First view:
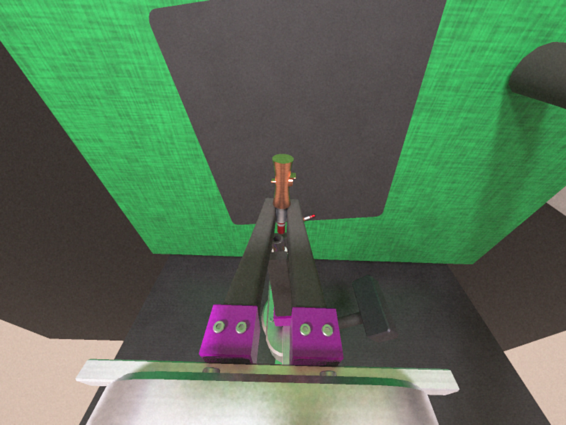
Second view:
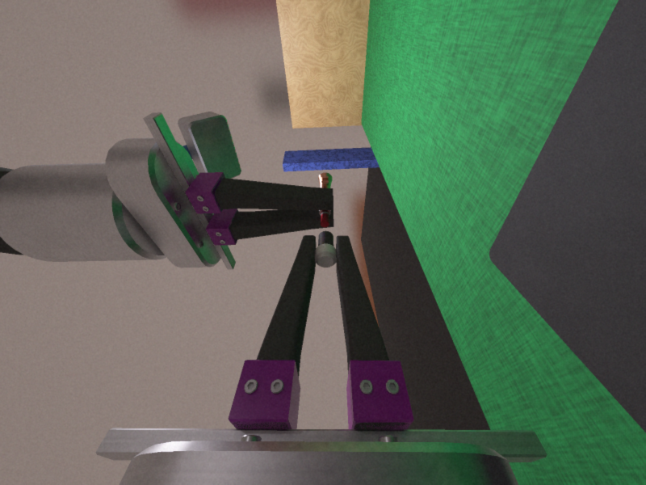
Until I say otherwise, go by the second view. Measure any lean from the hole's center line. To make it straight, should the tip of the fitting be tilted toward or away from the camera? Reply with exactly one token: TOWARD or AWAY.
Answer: TOWARD
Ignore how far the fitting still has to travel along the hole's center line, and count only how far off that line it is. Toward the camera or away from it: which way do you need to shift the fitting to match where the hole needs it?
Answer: Away
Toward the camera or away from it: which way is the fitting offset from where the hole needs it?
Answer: Toward
